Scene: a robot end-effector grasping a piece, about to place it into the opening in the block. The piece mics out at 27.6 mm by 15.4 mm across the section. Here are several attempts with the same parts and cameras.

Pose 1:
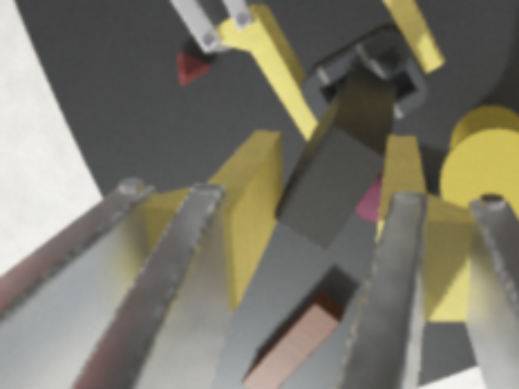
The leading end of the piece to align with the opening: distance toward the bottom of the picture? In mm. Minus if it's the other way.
-4.0
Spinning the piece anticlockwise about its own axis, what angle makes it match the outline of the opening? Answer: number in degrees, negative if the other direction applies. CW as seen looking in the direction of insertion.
-26

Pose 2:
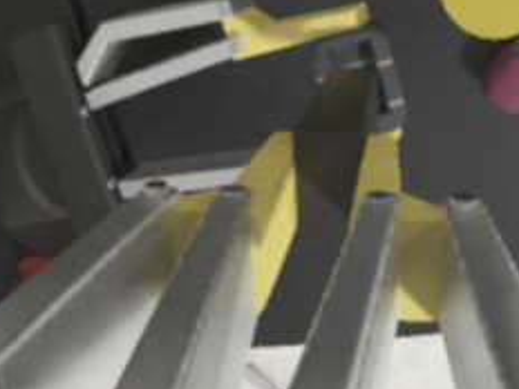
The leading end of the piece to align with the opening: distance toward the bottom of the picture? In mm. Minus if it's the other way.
-2.4
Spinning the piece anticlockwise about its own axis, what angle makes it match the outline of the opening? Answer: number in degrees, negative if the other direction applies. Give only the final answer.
15

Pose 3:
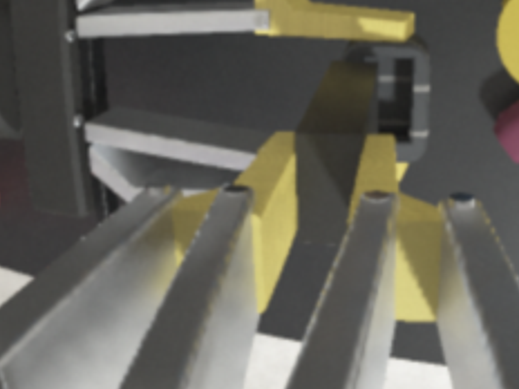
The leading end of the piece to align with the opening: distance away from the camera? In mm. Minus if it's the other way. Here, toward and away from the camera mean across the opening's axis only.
-2.8
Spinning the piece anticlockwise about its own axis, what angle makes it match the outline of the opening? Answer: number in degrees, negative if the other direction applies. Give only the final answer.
0

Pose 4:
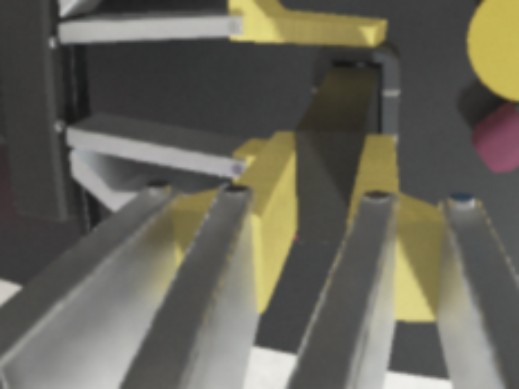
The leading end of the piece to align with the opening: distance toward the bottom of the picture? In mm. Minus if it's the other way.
-0.4
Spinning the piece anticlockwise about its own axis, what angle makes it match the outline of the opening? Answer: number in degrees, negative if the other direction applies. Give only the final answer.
0

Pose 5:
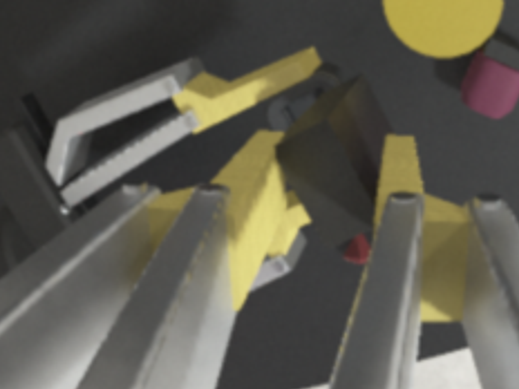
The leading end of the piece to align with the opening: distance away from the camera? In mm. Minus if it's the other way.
12.9
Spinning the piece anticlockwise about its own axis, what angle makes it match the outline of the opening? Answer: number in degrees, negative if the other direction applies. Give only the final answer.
0

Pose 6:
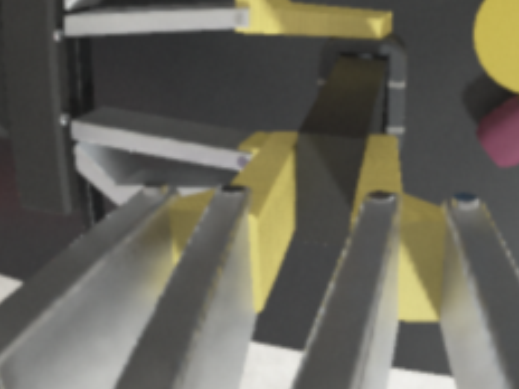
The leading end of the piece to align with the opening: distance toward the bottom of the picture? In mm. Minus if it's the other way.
0.1
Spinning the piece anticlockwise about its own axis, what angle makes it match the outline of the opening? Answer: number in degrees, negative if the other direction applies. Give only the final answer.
4

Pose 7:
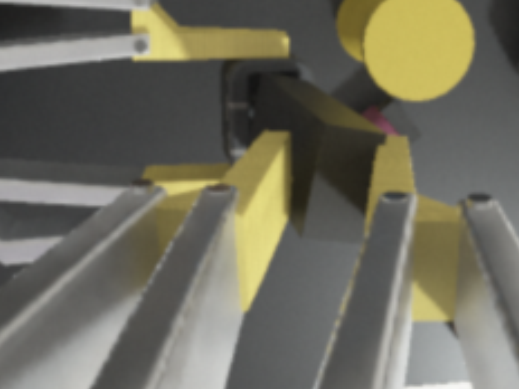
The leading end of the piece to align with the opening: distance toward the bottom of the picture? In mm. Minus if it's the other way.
0.4
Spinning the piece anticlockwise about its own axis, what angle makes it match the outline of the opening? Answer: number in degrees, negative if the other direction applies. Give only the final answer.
13
